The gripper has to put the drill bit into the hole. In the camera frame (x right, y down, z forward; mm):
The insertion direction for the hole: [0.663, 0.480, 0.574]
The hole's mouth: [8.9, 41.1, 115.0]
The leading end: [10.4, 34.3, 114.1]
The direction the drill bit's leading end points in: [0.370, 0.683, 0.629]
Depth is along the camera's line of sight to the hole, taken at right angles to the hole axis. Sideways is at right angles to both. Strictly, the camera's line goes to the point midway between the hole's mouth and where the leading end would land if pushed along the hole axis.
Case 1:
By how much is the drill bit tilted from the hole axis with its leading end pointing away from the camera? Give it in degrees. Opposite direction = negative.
13
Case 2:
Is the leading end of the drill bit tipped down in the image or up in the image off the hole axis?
Down
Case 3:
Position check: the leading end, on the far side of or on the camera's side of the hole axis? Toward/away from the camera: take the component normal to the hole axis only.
Camera's side
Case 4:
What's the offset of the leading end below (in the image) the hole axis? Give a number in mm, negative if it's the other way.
-6.4
